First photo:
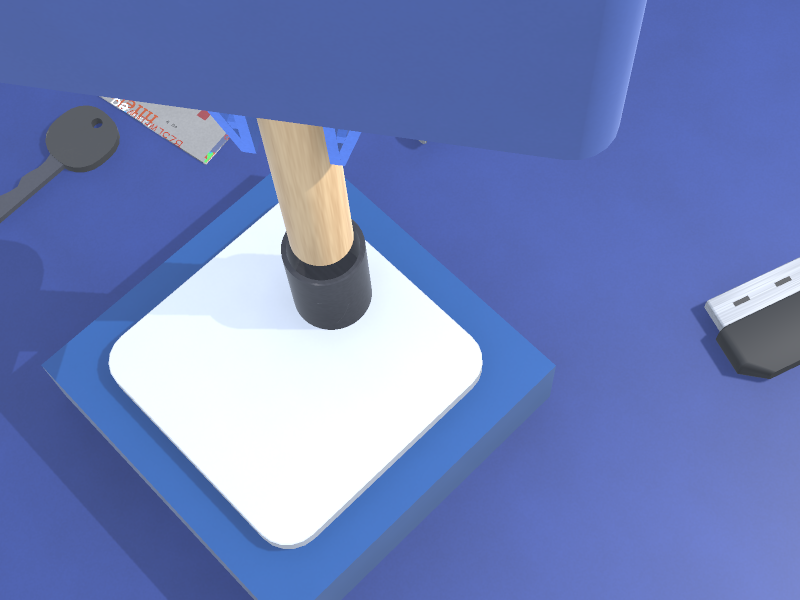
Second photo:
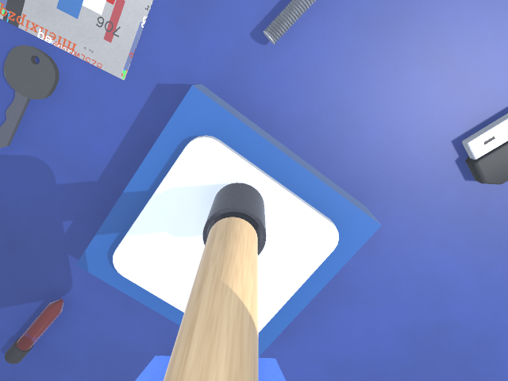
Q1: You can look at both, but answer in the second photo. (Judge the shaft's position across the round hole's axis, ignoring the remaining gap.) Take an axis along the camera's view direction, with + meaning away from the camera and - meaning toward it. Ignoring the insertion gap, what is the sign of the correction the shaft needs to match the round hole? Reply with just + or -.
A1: +

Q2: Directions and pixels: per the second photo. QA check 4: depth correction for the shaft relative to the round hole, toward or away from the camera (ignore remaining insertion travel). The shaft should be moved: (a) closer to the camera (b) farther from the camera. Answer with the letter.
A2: b

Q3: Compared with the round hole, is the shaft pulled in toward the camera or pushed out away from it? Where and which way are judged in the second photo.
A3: Pulled in
